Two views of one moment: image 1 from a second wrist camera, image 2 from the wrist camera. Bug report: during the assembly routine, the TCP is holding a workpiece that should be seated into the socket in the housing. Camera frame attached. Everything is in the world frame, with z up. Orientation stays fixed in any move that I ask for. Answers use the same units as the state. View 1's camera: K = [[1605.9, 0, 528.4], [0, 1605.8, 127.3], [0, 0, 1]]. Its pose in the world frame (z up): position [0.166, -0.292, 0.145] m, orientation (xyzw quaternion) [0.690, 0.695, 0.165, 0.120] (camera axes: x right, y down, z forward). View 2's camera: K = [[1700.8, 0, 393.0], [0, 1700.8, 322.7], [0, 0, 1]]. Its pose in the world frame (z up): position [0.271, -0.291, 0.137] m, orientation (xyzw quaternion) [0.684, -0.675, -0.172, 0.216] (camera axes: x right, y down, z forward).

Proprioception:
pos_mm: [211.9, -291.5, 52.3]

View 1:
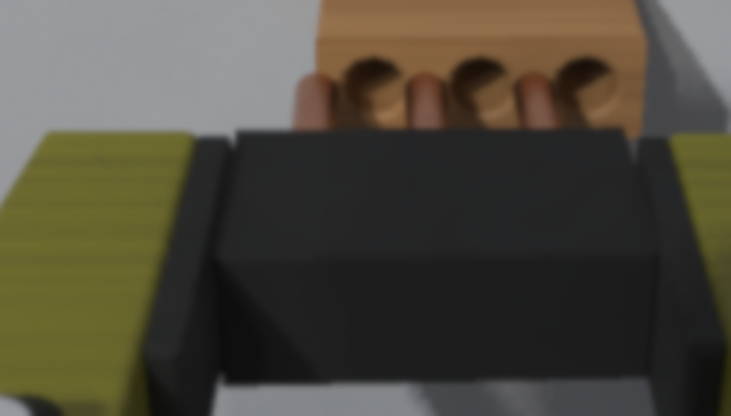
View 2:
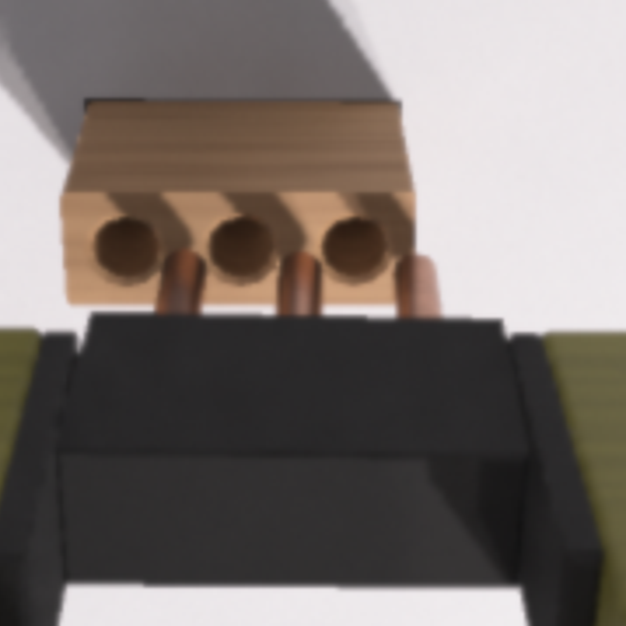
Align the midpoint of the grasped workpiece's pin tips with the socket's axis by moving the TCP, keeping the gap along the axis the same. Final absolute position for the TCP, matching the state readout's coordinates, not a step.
[212.7, -287.3, 52.2]
